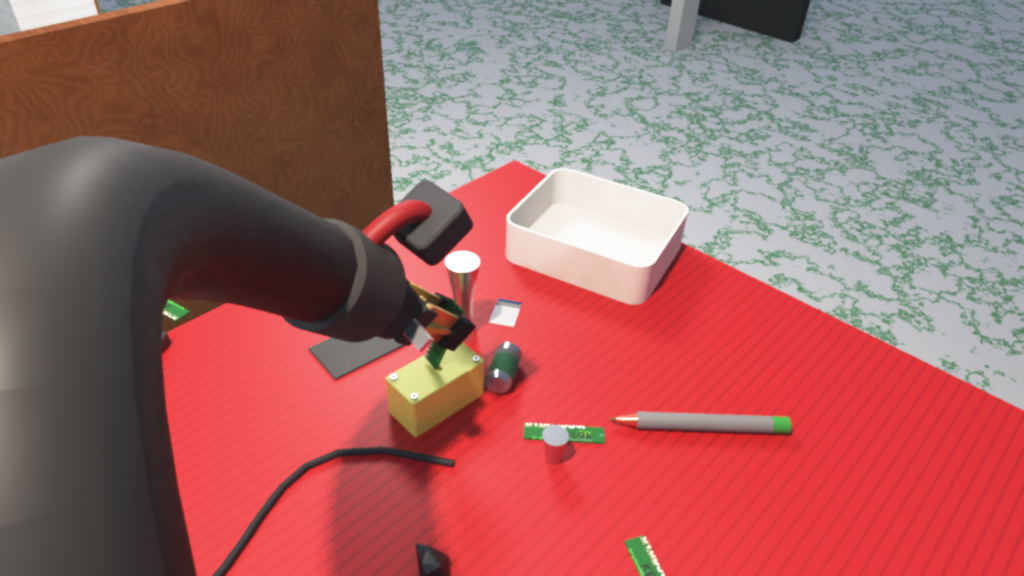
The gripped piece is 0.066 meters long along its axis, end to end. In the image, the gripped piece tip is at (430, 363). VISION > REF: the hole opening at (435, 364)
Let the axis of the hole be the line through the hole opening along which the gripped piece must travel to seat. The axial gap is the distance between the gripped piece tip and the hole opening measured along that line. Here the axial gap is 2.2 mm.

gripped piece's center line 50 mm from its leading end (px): (450, 319)
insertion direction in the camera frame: [-0.03, 0.78, 0.63]
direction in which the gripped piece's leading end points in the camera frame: [-0.36, 0.74, 0.57]
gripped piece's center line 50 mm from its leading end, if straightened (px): (428, 316)
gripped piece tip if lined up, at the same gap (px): (434, 362)
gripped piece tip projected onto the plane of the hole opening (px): (430, 364)
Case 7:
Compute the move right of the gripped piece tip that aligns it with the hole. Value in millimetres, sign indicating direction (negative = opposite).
+3.4
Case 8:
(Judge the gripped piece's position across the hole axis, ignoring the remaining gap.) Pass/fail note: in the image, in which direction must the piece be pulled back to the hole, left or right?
Right
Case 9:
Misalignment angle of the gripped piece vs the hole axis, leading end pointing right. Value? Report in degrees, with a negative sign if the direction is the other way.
-19
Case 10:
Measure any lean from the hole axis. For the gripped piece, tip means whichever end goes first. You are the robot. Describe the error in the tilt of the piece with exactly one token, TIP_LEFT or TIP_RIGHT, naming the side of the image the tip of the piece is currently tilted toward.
TIP_LEFT
